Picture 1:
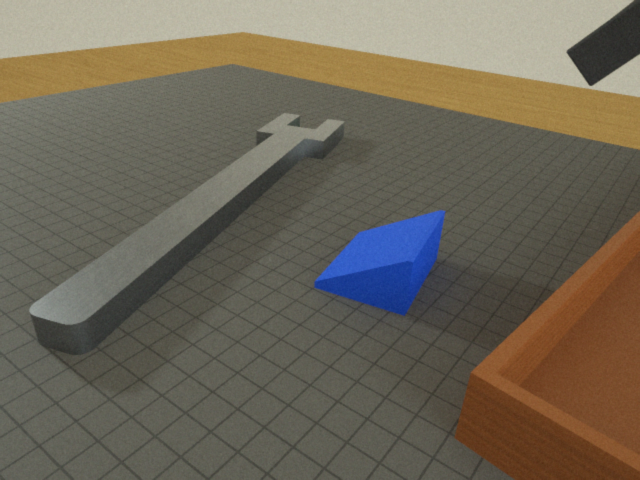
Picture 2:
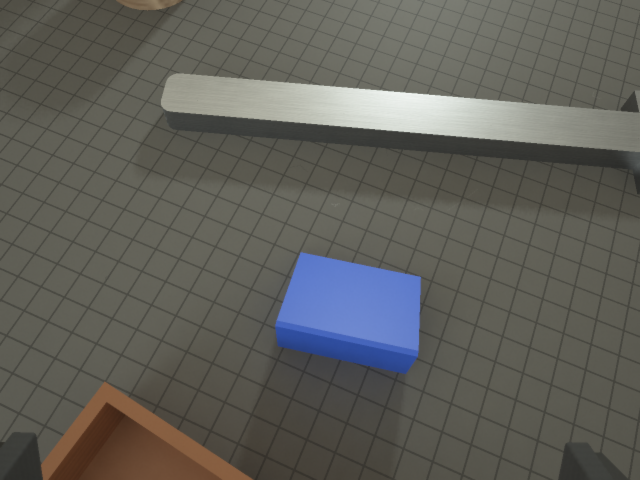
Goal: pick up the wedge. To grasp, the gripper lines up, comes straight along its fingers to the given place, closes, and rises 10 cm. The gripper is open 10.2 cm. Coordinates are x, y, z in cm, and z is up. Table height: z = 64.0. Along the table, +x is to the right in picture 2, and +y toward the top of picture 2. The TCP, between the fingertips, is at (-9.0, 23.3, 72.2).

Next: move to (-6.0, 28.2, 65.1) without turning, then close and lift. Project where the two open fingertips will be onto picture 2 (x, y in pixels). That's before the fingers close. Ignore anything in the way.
(241, 335) and (531, 341)

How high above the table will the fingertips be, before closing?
1.1 cm

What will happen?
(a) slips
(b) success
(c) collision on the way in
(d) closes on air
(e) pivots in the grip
b
